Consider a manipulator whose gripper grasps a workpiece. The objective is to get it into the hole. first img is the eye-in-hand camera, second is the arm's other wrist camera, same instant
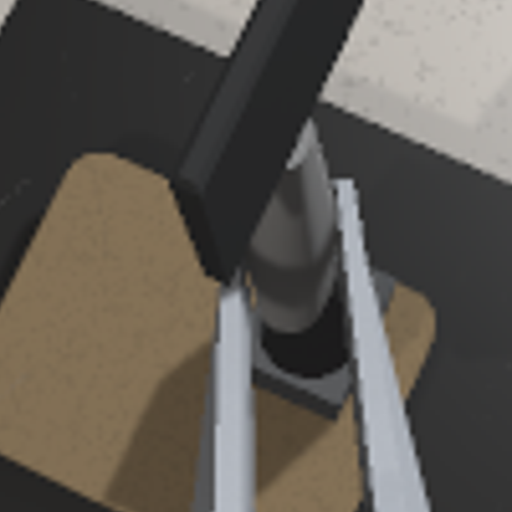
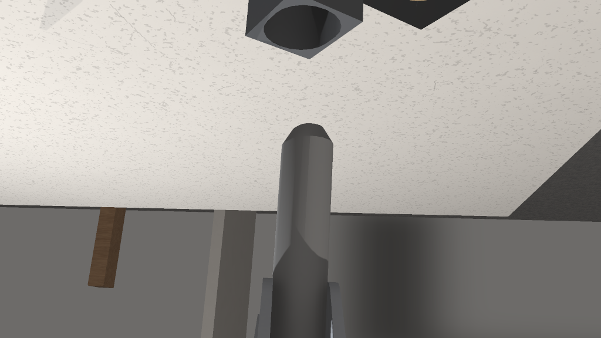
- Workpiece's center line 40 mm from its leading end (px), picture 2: (298, 305)
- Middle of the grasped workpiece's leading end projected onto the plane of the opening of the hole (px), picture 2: (313, 30)
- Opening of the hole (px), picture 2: (301, 29)
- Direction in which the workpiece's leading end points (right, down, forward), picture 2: [0.06, -0.96, 0.29]
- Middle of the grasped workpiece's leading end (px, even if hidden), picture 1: (295, 292)
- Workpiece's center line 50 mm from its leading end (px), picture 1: (291, 228)
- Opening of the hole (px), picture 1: (314, 317)
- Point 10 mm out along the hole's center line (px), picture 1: (314, 309)
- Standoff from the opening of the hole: 26 mm
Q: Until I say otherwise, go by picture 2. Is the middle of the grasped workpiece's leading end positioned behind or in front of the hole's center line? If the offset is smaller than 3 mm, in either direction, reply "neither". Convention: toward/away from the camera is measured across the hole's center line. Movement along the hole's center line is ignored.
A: neither
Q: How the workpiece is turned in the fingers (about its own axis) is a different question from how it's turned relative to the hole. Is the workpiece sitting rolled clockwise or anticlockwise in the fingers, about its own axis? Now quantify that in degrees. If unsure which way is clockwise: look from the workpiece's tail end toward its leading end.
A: Clockwise, 28°
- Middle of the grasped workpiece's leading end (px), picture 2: (308, 129)
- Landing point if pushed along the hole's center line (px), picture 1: (296, 316)
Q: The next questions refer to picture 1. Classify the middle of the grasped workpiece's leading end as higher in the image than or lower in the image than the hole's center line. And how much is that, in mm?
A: 0 mm
